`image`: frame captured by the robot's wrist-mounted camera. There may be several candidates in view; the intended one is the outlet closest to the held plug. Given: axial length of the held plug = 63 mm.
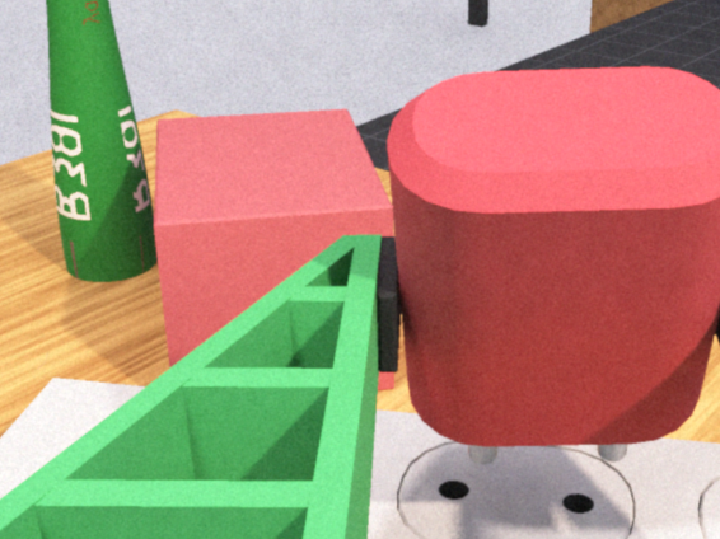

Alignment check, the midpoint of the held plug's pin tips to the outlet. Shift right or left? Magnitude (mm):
Left, 4.3 mm
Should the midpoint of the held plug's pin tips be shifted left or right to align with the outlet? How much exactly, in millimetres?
Left, 4.3 mm
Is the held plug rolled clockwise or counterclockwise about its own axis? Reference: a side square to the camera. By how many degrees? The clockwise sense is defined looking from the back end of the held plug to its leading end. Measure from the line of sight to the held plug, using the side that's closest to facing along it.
Counterclockwise, 7°
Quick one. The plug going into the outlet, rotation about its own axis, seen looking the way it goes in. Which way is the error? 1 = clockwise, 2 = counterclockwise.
2
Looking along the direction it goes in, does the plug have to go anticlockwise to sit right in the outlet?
No
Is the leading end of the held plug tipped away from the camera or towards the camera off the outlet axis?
Away
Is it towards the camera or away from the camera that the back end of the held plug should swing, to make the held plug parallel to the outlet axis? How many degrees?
Away, 21°
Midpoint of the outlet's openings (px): (515, 496)
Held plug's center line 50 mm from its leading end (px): (564, 209)
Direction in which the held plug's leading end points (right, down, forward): [0.04, 0.68, 0.74]
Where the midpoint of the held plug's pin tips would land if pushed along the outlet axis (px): (543, 500)
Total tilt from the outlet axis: 21°
